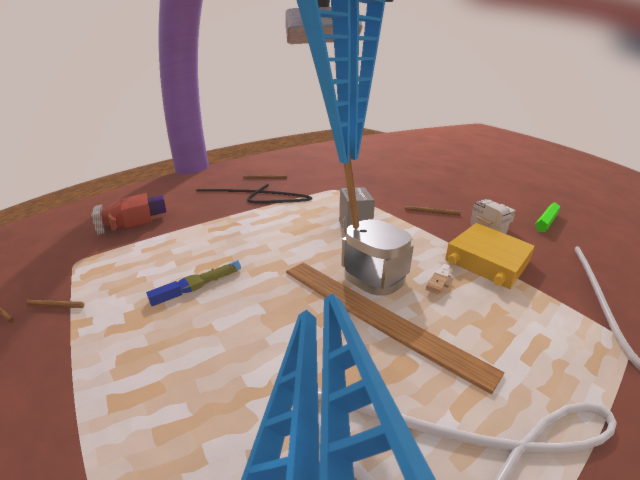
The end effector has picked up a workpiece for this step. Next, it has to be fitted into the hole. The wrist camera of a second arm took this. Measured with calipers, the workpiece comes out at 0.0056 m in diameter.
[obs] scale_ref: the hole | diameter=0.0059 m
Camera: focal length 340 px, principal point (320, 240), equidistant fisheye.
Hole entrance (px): (363, 230)
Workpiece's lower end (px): (356, 228)
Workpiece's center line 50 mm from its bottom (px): (348, 171)
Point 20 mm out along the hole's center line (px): (364, 207)
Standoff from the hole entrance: 0.5 mm
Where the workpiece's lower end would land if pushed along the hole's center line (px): (356, 228)
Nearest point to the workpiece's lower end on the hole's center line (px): (363, 230)
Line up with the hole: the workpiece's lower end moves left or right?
Right
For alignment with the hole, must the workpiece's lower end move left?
No
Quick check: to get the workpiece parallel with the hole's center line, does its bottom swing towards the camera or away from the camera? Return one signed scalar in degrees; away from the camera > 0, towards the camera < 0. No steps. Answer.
-9
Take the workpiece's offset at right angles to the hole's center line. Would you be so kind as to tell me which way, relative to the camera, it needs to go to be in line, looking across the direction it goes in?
Toward the camera
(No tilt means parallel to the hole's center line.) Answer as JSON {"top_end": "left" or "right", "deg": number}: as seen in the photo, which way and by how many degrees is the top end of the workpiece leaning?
{"top_end": "left", "deg": 8}
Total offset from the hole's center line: 6.3 mm
